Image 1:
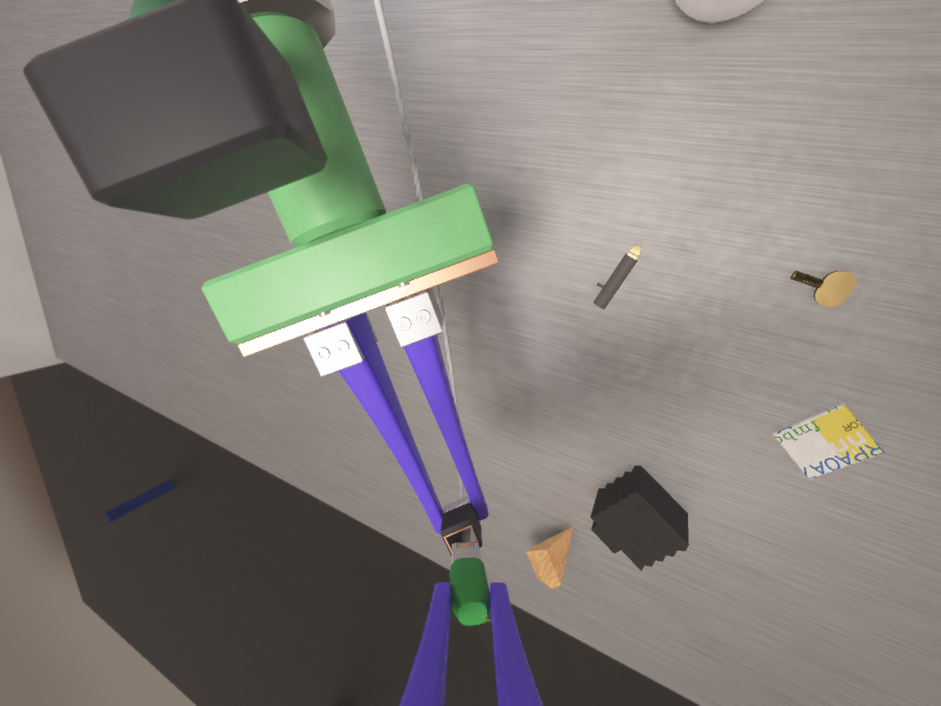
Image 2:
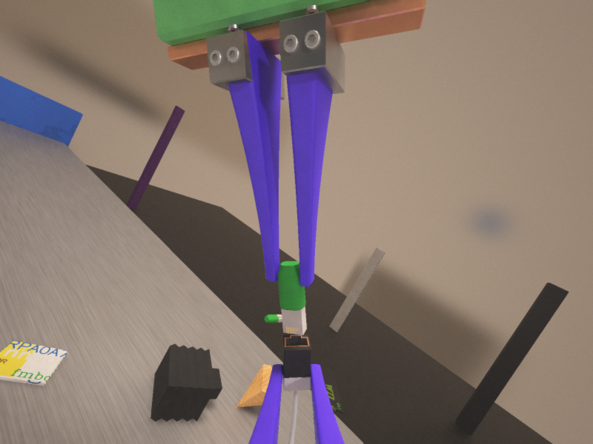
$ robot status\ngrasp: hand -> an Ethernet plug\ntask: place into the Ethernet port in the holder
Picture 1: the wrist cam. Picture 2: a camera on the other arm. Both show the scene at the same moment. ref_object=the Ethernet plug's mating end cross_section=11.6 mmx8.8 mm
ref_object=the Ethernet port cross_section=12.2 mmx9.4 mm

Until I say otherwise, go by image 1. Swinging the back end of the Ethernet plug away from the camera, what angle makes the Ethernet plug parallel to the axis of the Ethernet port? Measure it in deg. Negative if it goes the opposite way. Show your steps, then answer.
If it were straight, the Ethernet plug would be seen about 31° from end-on
It's seen about 30° from end-on
Its back end leans 31 - 30 = 1° nearer to the camera, so its tip points further from the camera
=> 1

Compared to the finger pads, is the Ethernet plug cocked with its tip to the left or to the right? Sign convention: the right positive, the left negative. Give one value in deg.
-4

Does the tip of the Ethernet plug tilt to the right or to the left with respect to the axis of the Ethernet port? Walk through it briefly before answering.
Tip at [464, 549]
30 mm back along its center line: [470, 595]
If it were straight, that would be at [463, 598]
The difference has a component of 6.4 px to the right
At about 2.78 px/mm, that's 6.4 / 2.78 = 2.3 mm
Its back end leans asin(2.3 / 30) = 4° that way, so its tip points to the left
=> Left

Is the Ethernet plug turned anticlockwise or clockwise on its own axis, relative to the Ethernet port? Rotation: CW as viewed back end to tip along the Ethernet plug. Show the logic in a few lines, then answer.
Across its tip, its midline runs from [451, 550] to [478, 549]
Matched to the Ethernet port, that would run from [452, 555] to [477, 544]
So it's rolled about 24° clockwise
=> Clockwise

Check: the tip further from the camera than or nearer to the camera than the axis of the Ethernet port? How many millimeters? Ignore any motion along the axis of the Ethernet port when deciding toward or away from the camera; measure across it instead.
Further, 1.8 mm
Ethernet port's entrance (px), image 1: [461, 539]
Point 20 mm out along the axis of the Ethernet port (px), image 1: [460, 567]
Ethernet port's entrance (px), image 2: [296, 341]
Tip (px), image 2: [295, 330]
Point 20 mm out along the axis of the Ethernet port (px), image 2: [297, 307]
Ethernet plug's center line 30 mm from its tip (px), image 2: [291, 279]
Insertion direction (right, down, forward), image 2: [-0.01, 0.99, 0.13]
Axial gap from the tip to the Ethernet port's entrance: 5.2 mm
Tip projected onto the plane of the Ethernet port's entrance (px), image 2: [295, 339]
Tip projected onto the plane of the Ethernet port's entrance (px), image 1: [465, 543]
